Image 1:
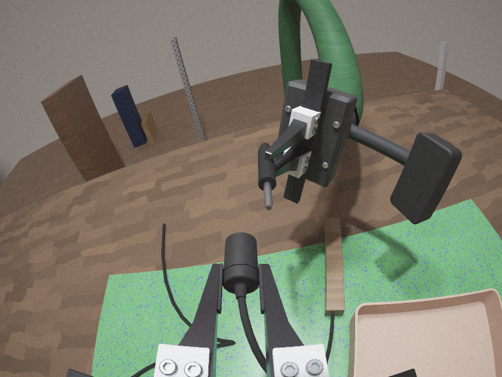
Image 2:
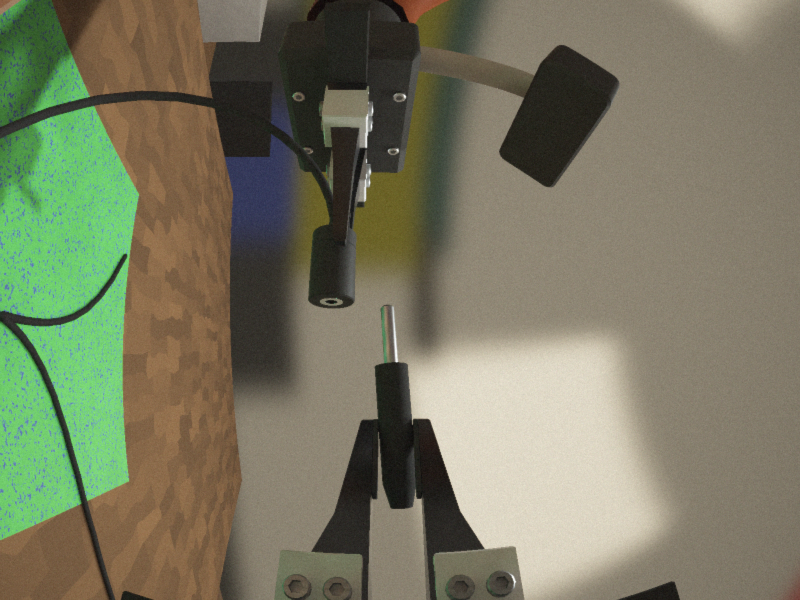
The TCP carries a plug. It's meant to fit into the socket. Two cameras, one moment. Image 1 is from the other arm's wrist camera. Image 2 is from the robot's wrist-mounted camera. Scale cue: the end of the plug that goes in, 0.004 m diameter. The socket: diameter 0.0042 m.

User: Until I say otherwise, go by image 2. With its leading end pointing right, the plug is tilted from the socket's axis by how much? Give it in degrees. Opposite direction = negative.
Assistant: -3.0
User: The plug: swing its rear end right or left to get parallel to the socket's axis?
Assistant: Left
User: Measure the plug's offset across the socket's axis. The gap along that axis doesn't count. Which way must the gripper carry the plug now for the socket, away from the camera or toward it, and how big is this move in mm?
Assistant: Away from the camera, 13.2 mm.
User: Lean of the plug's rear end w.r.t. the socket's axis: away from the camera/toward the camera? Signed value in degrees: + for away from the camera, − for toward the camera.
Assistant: -2.2
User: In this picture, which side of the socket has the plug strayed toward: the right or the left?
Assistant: It has strayed toward the right.
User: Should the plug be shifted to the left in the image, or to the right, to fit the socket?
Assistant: It should be shifted to the left.
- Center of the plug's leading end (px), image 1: (268, 208)
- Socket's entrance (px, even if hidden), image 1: (240, 242)
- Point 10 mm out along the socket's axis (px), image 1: (241, 228)
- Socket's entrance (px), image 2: (331, 301)
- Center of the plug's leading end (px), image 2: (387, 306)
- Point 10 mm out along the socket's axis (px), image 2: (330, 331)
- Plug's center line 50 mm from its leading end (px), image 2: (399, 478)
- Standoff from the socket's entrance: 5.5 mm
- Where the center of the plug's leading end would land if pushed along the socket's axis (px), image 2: (387, 288)
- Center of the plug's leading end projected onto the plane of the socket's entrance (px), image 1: (269, 216)
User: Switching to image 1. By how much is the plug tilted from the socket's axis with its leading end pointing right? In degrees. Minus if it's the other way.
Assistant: -2.4
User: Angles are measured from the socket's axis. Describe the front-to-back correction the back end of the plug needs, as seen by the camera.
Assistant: Leaning away from the camera
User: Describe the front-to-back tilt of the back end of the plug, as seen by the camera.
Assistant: Leaning toward the camera
